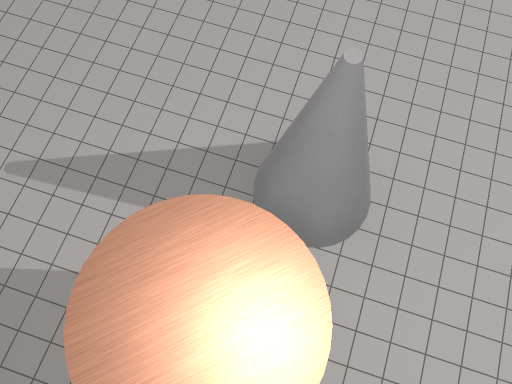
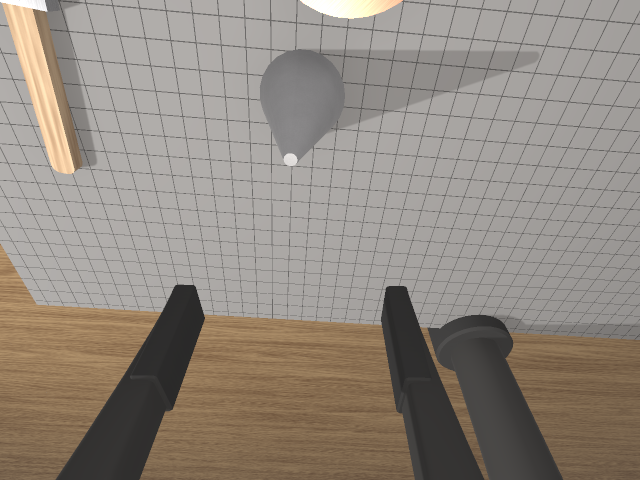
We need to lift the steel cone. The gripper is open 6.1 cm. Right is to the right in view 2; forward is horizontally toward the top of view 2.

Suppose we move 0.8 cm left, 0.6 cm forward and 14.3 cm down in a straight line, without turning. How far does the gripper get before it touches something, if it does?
All the way
